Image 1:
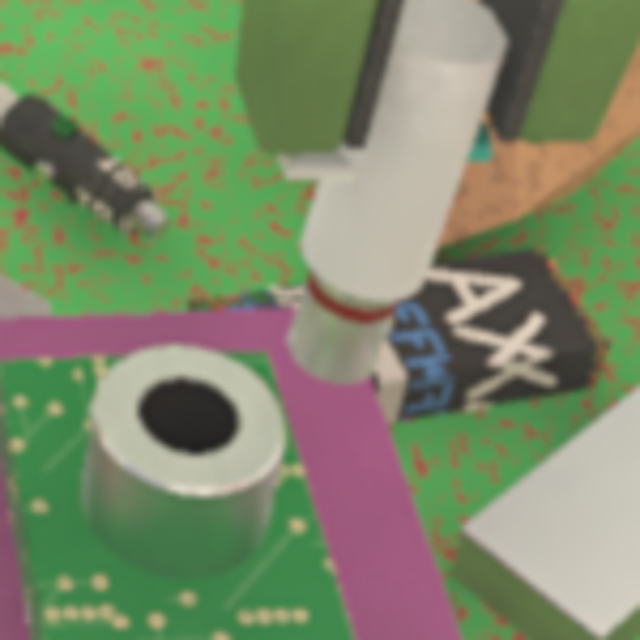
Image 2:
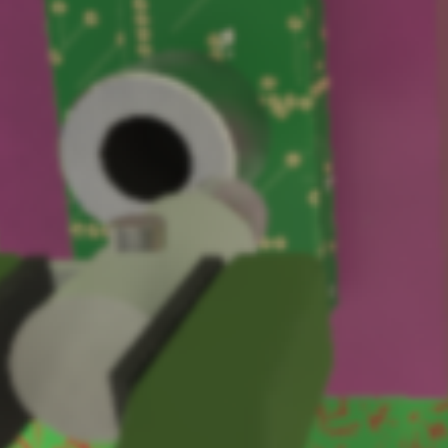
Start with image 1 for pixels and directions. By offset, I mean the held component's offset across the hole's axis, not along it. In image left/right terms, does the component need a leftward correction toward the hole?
Yes
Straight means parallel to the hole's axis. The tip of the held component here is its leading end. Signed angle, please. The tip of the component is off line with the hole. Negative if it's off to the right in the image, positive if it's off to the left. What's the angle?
4.6°
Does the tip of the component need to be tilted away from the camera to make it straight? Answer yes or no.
yes
